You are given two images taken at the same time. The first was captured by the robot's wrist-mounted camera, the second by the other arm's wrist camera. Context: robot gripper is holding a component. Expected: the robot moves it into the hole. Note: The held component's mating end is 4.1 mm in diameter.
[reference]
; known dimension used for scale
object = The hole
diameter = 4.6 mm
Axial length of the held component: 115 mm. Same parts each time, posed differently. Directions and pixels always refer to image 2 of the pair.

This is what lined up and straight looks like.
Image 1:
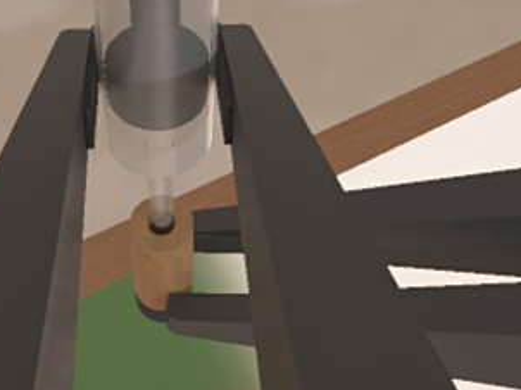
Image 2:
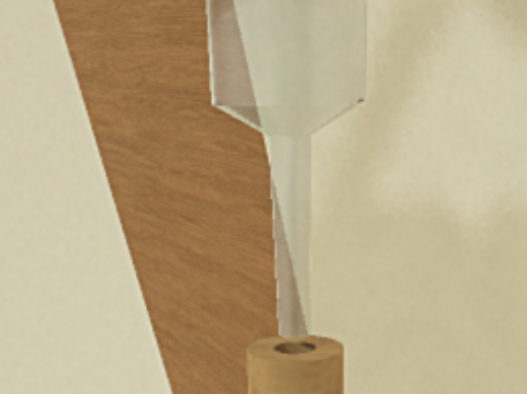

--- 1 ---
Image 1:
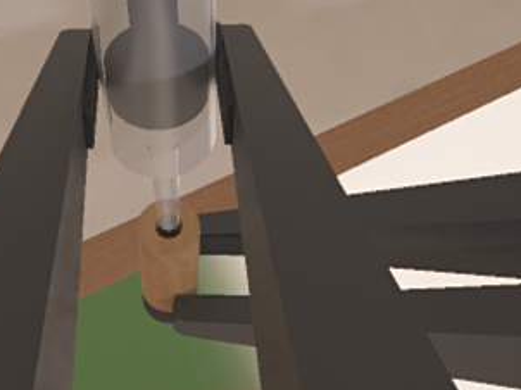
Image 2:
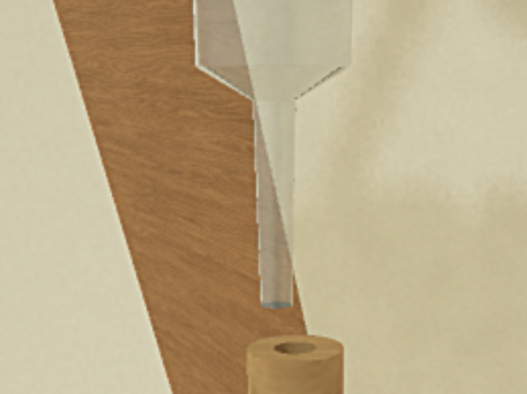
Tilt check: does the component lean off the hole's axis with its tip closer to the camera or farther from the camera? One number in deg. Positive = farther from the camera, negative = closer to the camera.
-2
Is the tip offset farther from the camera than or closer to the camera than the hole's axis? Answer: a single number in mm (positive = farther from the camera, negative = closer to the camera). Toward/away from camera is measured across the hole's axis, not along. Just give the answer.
0.0

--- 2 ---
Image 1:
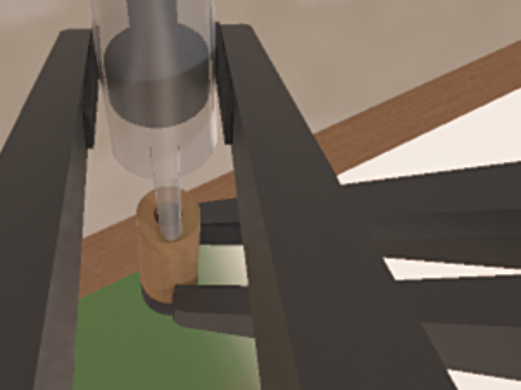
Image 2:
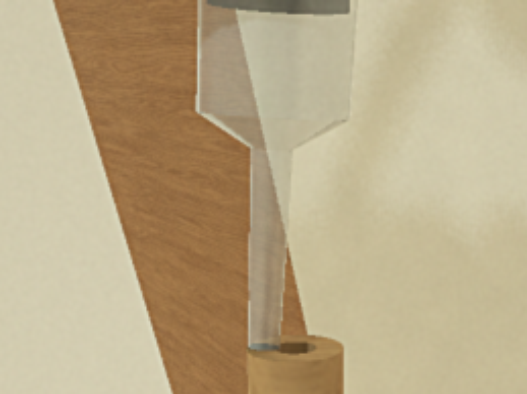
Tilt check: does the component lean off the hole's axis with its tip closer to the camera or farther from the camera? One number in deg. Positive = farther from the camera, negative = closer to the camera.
-2
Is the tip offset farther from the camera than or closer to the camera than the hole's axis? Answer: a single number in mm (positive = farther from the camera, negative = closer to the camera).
-0.3

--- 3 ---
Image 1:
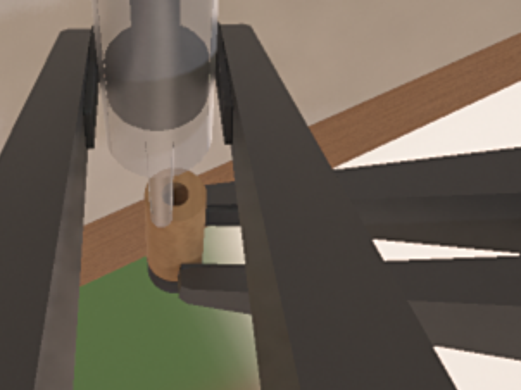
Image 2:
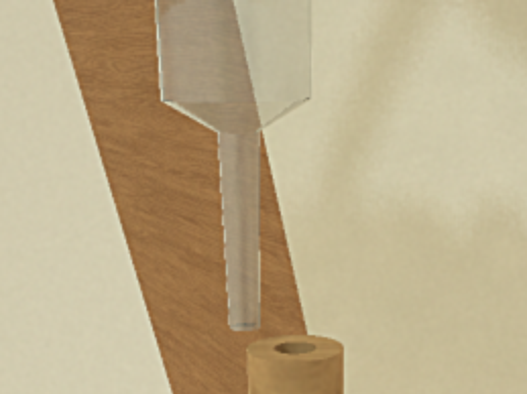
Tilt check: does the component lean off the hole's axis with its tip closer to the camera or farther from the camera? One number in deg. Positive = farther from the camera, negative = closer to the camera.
0
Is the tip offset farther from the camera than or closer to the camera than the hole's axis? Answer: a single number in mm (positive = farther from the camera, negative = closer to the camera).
2.5
